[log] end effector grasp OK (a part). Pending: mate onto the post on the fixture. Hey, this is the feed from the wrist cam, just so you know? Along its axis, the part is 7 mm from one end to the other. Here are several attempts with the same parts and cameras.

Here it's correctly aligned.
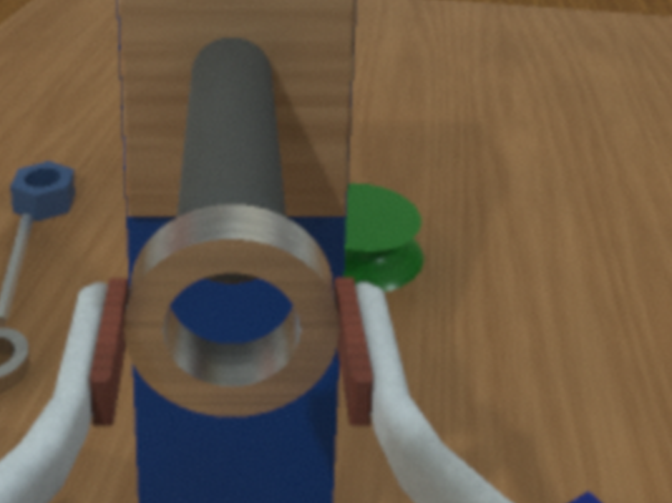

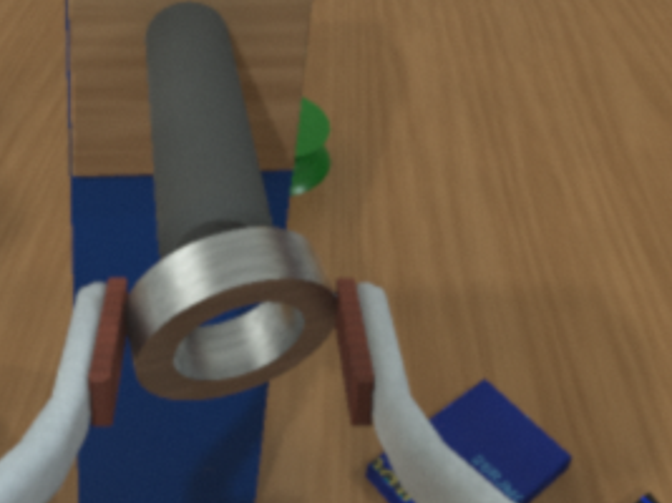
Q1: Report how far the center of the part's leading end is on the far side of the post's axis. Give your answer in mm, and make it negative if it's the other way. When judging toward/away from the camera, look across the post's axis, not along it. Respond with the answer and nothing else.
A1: 0
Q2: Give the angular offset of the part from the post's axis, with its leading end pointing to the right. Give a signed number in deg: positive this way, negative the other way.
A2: -9
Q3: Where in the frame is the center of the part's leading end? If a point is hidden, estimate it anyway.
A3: (223, 289)
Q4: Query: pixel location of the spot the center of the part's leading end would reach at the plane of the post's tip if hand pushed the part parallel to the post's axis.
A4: (217, 253)
